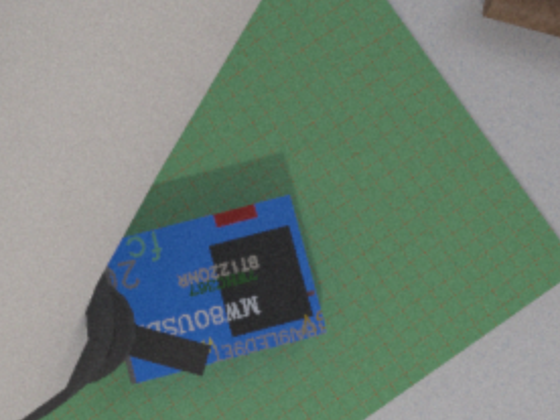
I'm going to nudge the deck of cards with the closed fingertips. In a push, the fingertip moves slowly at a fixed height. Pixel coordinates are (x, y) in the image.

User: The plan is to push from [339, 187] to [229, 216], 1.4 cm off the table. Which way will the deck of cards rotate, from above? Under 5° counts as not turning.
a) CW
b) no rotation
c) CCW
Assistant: c

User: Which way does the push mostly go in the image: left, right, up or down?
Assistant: left
